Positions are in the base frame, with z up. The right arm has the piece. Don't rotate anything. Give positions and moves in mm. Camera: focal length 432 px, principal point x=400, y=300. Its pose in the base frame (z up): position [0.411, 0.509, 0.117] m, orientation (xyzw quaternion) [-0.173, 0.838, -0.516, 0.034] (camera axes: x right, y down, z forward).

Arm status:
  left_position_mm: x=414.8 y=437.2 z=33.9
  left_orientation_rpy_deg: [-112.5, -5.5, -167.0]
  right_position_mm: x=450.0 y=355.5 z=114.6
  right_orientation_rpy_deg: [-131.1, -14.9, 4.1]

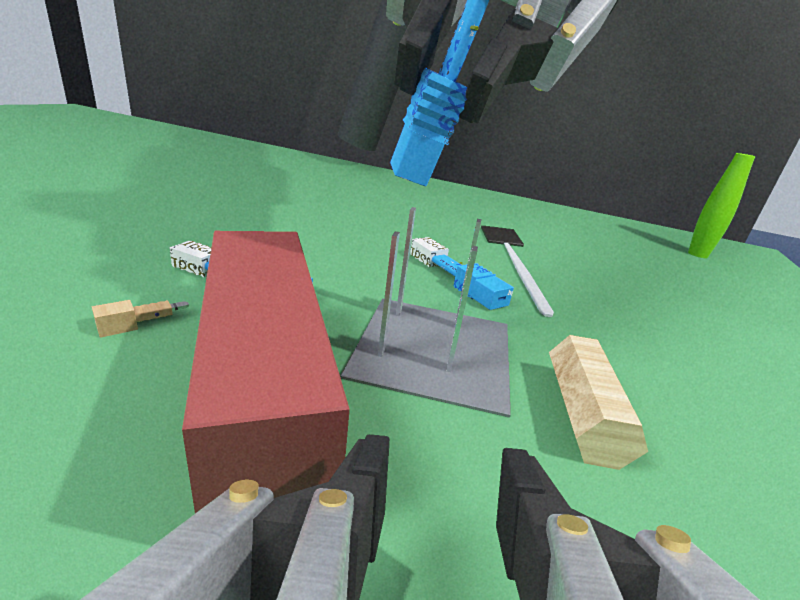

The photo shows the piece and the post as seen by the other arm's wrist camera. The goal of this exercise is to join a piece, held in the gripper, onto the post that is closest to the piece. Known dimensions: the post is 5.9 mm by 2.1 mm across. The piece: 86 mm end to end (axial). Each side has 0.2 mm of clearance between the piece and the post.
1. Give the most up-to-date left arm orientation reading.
[-112.5, -5.5, -167.0]
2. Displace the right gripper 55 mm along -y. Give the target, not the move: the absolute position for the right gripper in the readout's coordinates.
x=450.0 y=300.5 z=114.6
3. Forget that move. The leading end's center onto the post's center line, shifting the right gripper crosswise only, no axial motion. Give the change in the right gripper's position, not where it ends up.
x=1.6 y=0.4 z=0.0
